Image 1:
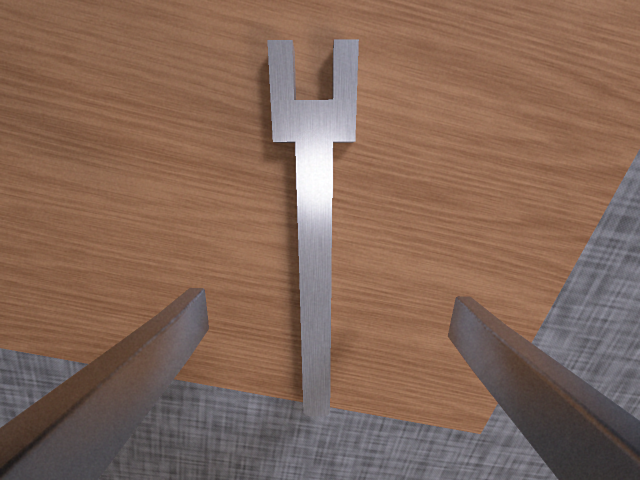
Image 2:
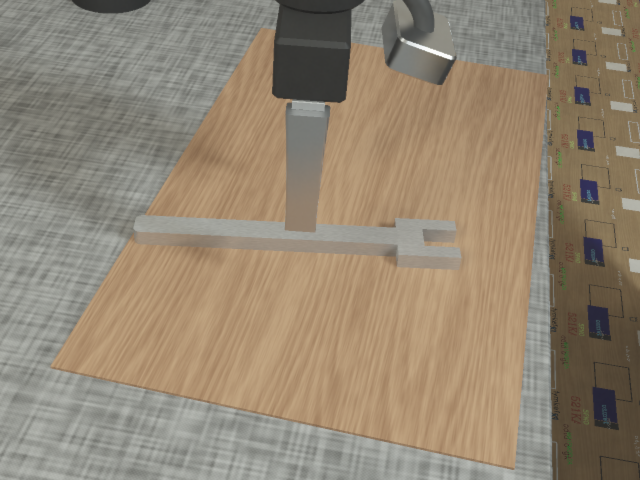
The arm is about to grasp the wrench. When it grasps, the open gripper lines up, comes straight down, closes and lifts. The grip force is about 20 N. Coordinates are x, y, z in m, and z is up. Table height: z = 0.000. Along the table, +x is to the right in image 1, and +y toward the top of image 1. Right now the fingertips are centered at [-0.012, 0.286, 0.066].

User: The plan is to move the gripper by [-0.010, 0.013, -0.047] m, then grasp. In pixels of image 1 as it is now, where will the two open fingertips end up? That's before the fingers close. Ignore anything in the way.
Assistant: [221, 247] and [401, 253]

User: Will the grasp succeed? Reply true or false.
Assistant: false

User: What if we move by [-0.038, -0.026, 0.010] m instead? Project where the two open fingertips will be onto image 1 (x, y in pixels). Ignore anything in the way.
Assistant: [118, 373] and [367, 381]

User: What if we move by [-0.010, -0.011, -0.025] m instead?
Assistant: [210, 301] and [408, 308]

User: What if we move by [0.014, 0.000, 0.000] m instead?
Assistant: [237, 309] and [481, 317]

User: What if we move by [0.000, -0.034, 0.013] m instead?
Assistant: [204, 395] and [454, 402]
